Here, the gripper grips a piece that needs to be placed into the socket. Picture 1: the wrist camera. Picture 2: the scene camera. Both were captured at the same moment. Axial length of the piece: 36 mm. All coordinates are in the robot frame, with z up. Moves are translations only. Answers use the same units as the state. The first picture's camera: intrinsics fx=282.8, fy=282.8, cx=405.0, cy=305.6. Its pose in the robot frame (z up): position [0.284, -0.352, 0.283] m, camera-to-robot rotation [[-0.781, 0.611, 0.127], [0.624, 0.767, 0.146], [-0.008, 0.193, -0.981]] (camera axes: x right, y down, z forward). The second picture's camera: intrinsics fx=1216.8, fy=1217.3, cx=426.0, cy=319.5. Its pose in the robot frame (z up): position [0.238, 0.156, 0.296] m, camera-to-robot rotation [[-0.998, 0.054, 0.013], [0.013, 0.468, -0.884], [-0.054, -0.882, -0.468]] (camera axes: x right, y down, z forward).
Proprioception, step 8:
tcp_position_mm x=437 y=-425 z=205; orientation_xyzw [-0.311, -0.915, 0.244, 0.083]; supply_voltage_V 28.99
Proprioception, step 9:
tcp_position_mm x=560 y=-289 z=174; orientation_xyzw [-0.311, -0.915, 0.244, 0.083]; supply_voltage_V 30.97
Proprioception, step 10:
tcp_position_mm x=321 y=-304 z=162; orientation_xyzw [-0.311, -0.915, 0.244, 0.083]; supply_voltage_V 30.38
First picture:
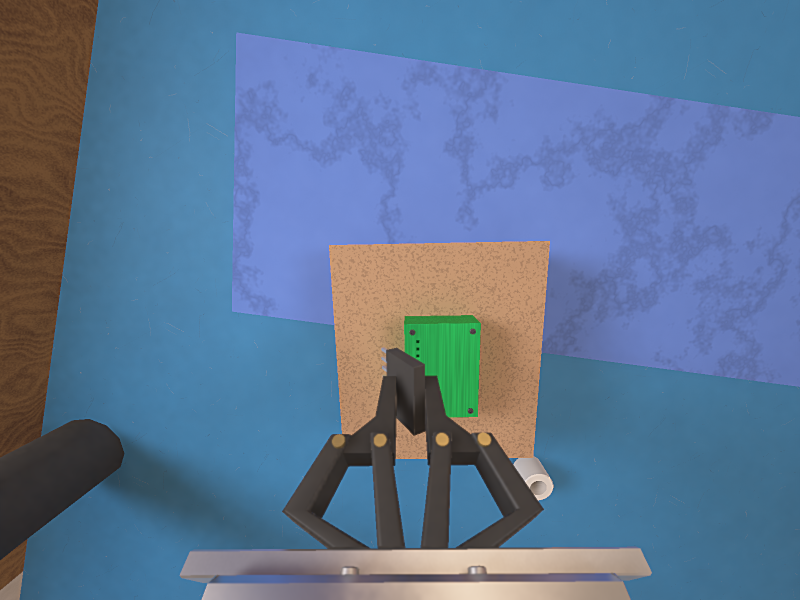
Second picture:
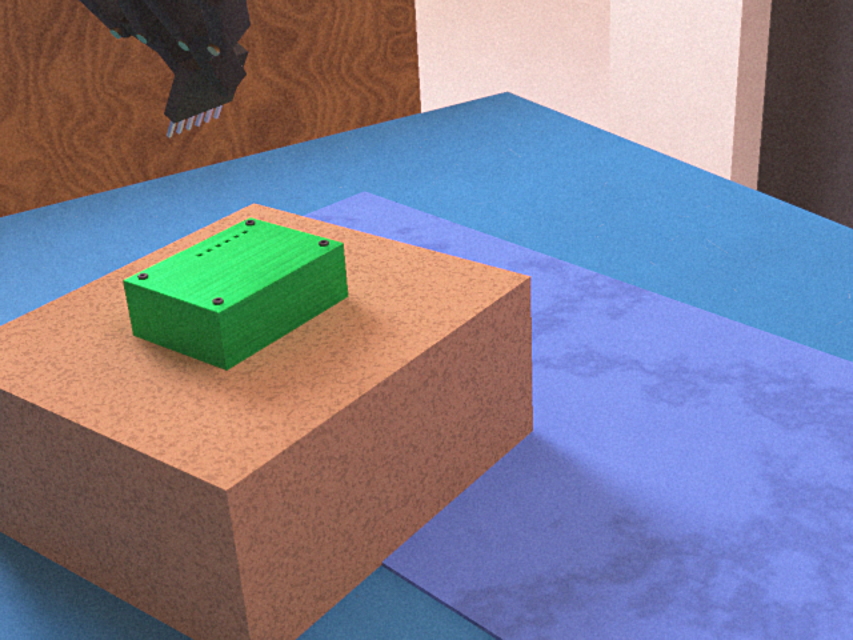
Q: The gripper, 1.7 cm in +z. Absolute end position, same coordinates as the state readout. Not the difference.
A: x=321 y=-304 z=179

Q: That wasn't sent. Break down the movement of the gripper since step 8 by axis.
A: x=-116 y=121 z=-43
